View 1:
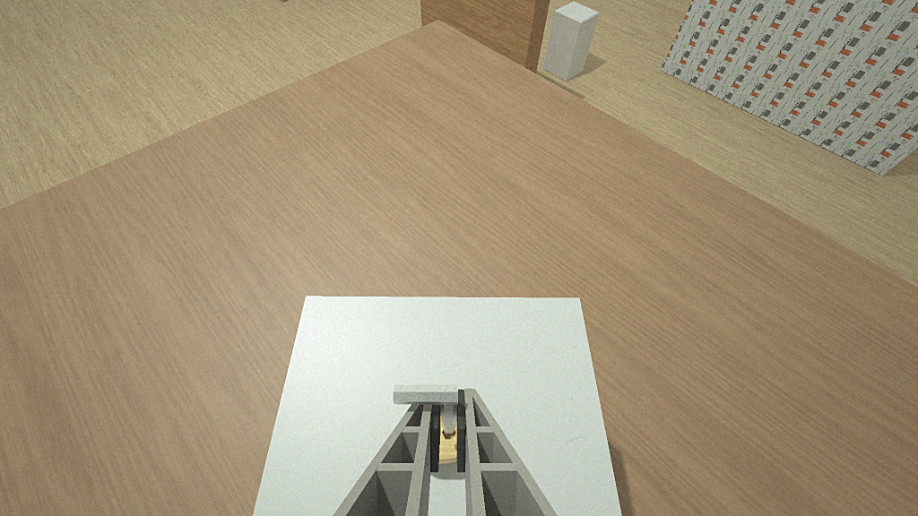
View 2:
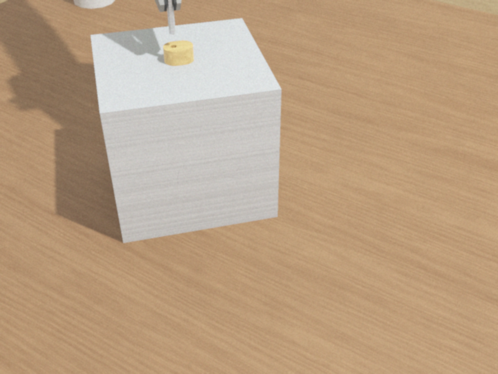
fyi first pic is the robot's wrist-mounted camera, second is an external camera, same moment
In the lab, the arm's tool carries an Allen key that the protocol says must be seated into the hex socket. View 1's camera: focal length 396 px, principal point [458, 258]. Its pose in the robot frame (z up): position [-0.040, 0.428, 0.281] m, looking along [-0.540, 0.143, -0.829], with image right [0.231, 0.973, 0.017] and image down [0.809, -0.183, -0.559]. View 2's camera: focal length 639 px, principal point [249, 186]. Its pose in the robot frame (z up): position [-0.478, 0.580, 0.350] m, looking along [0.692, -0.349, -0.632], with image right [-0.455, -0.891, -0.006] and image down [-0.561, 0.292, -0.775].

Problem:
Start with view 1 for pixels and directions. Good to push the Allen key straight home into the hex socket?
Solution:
Yes. It's lined up and straight, so push it straight in.
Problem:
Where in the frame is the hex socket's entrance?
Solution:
[449, 432]
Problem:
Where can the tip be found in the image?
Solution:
[449, 426]
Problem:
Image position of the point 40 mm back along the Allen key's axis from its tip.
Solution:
[448, 392]
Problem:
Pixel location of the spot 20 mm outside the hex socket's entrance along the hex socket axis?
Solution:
[448, 419]
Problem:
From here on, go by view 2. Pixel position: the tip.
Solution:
[172, 33]
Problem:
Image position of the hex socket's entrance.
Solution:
[173, 46]
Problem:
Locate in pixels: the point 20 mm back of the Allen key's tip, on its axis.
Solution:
[170, 7]
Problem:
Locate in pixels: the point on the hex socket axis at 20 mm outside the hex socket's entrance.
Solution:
[171, 21]
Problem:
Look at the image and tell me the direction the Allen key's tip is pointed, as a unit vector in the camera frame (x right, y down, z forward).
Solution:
[0.01, 0.77, 0.63]
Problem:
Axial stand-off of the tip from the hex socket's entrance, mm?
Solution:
10.3 mm
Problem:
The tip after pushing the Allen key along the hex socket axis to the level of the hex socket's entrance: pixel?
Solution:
[173, 46]
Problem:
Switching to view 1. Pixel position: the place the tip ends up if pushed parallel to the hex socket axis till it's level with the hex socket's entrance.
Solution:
[449, 432]
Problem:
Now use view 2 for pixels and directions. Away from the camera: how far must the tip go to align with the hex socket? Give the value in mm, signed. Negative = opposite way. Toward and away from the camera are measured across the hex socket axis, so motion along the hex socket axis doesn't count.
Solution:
0.0
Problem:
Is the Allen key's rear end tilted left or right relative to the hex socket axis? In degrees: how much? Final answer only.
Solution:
0.0°
